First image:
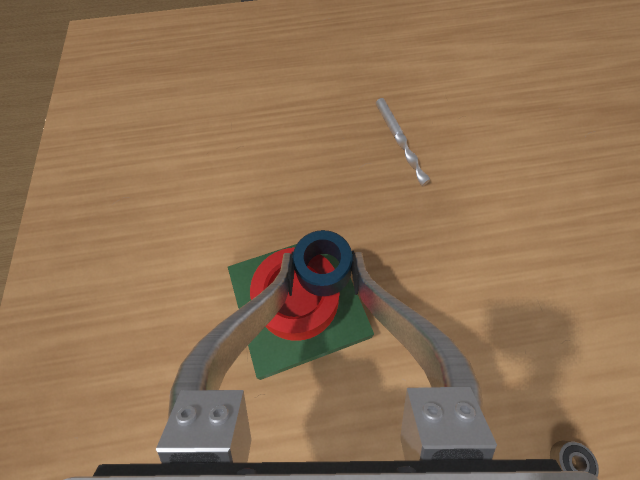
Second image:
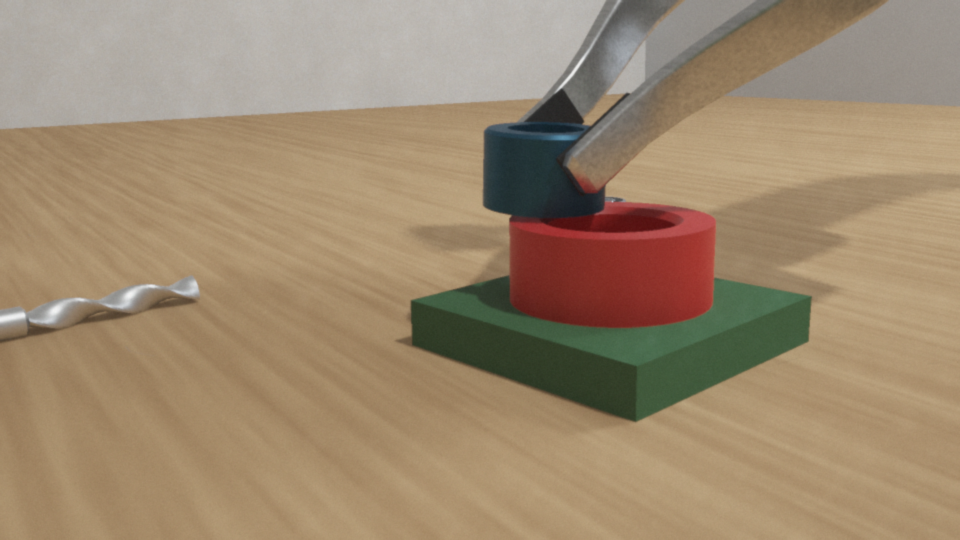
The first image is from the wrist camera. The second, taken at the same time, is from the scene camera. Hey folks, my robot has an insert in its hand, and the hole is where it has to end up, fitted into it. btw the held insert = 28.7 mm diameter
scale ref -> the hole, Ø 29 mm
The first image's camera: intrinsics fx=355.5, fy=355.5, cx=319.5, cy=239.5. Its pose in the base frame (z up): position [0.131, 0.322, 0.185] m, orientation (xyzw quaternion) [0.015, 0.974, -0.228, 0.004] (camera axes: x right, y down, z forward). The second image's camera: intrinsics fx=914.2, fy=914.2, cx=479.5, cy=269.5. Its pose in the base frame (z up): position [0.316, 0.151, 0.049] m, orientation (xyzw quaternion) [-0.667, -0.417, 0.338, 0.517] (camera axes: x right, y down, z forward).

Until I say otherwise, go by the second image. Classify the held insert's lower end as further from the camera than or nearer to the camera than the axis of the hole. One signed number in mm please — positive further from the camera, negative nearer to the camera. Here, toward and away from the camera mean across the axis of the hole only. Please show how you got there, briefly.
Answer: The second image: leading end at (543, 205), hole at (610, 218)
The first image: leading end at (323, 269), hole at (294, 287)
Let g be the gap along the axis, d the offset away from the second image's camera, and s the offset to the right in the second image
s ≈ -15.5 mm
In the second image it looks 3.0 mm out along the axis: 0.98 g + 0.18 d + 0.01 s = 3.0
In the first image it looks 16.8 mm across the axis (right is positive): 0.72 d - 0.69 s = 16.8
Solving: g = 1.7 mm, d = 8.5 mm
Final answer: 8.5
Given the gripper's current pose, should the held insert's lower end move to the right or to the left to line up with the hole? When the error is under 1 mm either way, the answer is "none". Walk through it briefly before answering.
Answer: Leading end at (543, 205), hole at (610, 218)
Gap along the axis ≈ 1.6 mm
Pushed straight in, it lands at (543, 212)
Its miss has a component of 67.6 px to the left
Scale that way ≈ 4.36 px/mm
Offset = 67.6 / 4.36 = 15.5 mm
Final answer: Right
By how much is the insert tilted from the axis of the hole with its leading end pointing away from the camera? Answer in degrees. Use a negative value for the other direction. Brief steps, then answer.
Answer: Leading end at (543, 205)
10 mm back along its center line: (544, 163)
If it were straight, that would be at (543, 163)
The difference has a component of 0.1 px nearer to the camera
At about 0.56 px/mm, that's 0.1 / 0.56 = 0.2 mm
Its upper end leans asin(0.2 / 10) = 1° that way, so its leading end points further from the camera
Final answer: 1
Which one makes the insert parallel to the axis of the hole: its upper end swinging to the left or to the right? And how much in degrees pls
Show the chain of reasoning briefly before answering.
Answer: Leading end at (543, 205)
10 mm back along its center line: (544, 163)
If it were straight, that would be at (543, 163)
The difference has a component of 1.6 px to the right
At about 4.3 px/mm, that's 1.6 / 4.3 = 0.4 mm
Its upper end leans asin(0.4 / 10) = 2° that way, so its leading end points to the left
Final answer: Left, 2 degrees
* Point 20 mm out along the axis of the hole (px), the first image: (291, 274)
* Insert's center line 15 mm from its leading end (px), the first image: (322, 258)
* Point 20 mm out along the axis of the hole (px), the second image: (612, 129)
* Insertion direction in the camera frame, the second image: [0.02, 0.97, 0.24]
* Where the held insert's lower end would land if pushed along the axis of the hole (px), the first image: (323, 270)
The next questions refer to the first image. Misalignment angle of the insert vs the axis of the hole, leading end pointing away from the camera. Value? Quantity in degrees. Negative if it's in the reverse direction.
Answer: 1
